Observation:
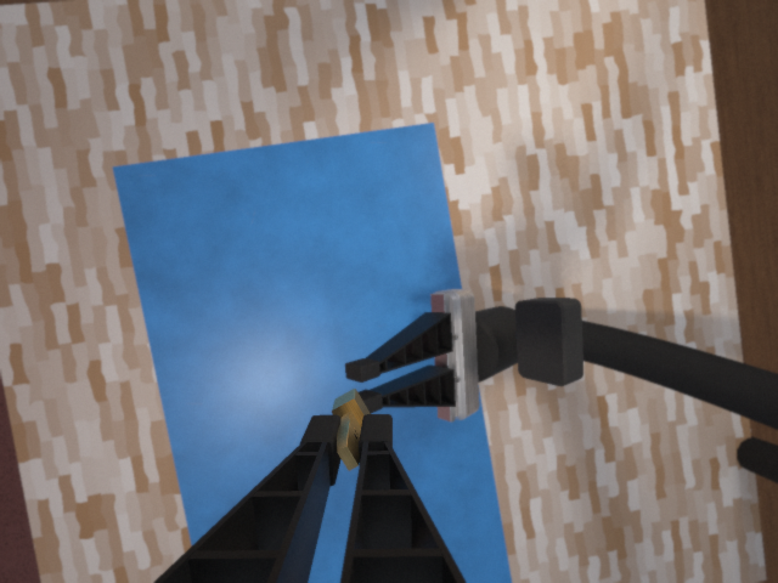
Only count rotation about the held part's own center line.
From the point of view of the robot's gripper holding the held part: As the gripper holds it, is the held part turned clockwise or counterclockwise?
Counterclockwise
